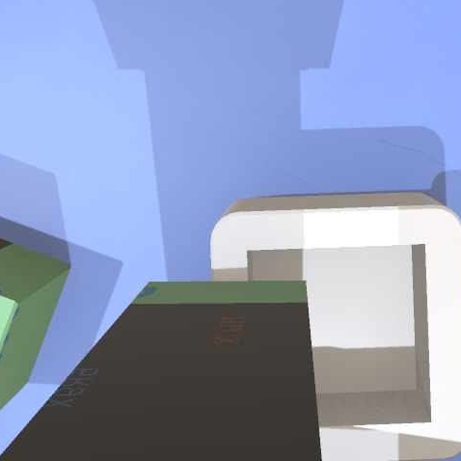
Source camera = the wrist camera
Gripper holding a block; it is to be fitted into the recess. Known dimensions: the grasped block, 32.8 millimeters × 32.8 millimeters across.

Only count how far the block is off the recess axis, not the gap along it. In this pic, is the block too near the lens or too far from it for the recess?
Too far
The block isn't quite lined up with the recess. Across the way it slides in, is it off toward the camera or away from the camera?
away
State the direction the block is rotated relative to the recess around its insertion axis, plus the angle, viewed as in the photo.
clockwise, 1.7°
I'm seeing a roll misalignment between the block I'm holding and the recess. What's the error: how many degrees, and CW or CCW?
1.7° CW
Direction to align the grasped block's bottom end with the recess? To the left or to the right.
right
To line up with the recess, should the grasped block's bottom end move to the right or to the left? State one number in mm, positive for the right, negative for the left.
23.8
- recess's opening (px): (339, 336)
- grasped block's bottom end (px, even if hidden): (228, 358)
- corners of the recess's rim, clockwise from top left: (246, 250), (425, 243), (431, 422), (252, 429)
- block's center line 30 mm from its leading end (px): (210, 428)
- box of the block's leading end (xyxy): [152, 282, 303, 434]
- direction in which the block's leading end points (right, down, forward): [-0.01, 0.00, 1.00]
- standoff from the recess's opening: 7.3 mm
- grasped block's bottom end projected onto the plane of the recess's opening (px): (231, 345)
